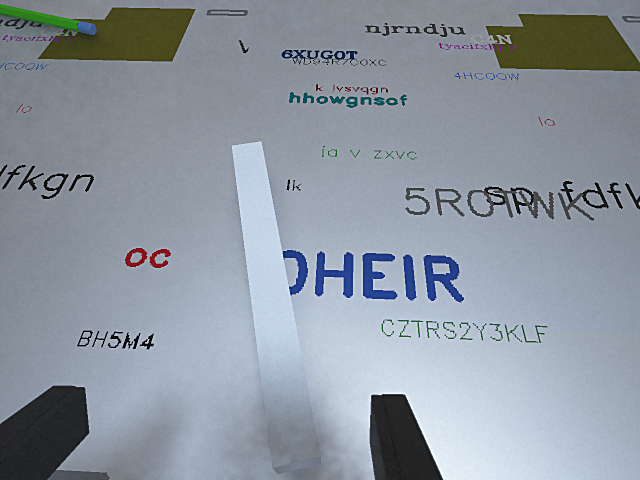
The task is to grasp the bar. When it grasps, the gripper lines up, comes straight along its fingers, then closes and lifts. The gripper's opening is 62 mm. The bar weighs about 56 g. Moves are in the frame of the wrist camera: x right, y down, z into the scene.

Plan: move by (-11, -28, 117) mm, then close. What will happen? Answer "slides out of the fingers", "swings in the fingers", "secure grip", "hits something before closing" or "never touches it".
secure grip

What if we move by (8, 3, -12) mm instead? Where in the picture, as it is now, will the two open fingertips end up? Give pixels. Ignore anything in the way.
(94, 453) and (420, 463)

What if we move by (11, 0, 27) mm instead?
(180, 370) and (397, 375)

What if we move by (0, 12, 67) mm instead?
(186, 370) and (348, 374)
